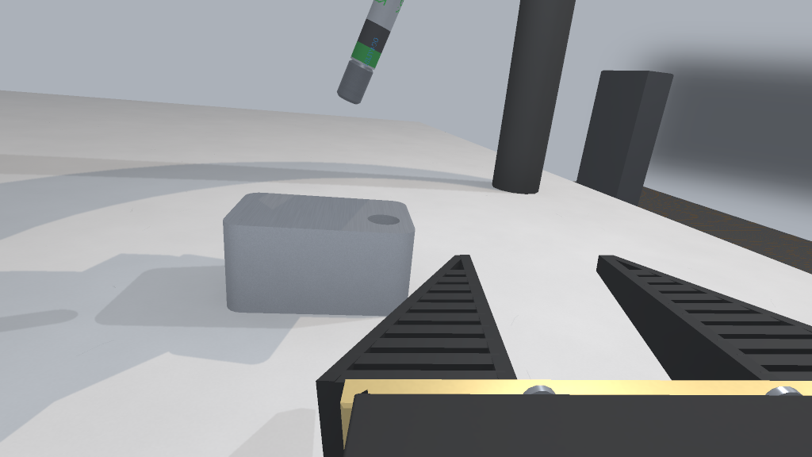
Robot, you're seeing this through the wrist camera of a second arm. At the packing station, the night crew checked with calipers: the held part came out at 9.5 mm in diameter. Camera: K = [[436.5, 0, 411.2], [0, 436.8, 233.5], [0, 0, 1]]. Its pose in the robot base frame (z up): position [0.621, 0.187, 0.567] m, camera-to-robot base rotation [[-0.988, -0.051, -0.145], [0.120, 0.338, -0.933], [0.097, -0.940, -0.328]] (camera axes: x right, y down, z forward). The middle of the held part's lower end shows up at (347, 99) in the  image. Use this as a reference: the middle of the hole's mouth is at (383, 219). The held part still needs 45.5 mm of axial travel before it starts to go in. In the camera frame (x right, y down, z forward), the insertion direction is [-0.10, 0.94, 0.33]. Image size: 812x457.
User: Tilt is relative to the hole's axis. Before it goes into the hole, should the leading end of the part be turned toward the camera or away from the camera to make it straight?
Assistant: toward
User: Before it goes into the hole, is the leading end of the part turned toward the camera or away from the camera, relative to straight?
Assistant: away
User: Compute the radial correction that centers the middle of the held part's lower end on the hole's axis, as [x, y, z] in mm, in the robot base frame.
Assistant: [-16.9, 1.9, 0.0]
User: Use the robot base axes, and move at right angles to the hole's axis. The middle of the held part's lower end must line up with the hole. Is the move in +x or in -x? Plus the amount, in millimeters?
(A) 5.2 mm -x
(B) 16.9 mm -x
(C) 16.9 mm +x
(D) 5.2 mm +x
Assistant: B
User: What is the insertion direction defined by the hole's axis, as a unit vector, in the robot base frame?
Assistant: [0.00, 0.00, -1.00]
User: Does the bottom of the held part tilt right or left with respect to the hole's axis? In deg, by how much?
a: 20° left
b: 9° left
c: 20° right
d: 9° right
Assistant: a
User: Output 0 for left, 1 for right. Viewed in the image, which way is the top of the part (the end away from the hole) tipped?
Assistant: 1
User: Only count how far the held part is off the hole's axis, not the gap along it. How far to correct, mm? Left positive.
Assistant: -17.0 mm
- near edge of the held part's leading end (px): (346, 100)
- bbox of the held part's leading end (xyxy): [338, 95, 356, 104]
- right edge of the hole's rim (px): (399, 220)
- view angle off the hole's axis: 72°
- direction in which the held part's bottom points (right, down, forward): [-0.44, 0.84, 0.32]
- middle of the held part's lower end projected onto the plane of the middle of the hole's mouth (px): (342, 215)
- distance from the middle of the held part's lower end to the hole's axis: 17.0 mm
